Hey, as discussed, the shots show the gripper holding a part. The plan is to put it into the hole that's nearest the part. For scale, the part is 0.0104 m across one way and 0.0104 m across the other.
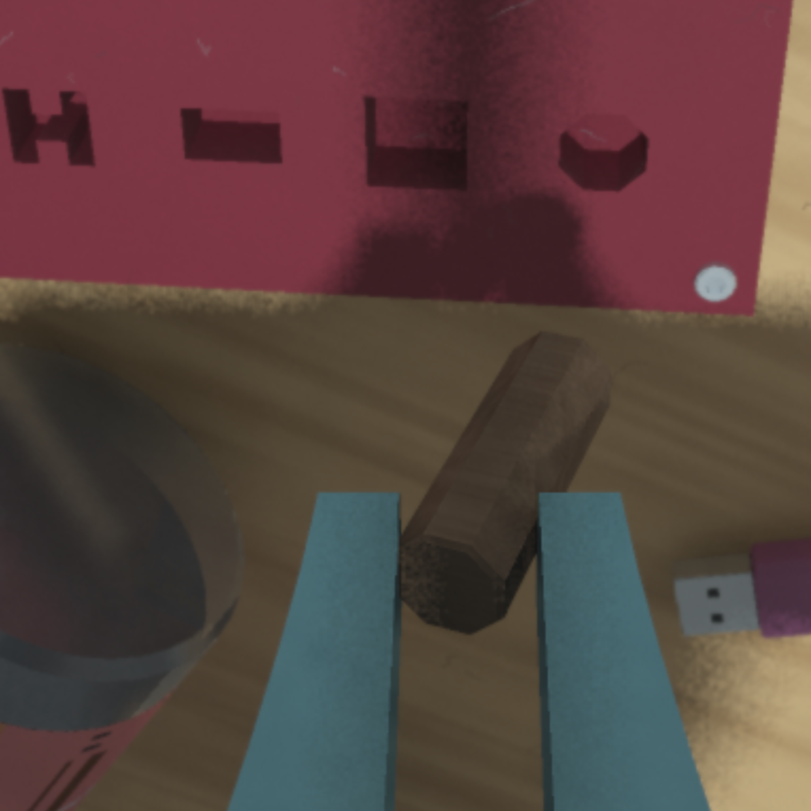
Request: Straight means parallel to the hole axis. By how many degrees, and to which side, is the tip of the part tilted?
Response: 16° to the right
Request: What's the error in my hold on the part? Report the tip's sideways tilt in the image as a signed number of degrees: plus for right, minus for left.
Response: 16°
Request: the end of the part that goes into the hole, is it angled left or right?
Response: right
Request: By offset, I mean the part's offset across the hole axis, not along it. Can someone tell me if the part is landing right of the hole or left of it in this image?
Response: It's landing left of it.
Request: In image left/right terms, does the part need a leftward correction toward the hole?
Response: No
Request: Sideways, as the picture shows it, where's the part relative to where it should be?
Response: Too far left
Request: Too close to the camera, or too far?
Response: Too far.
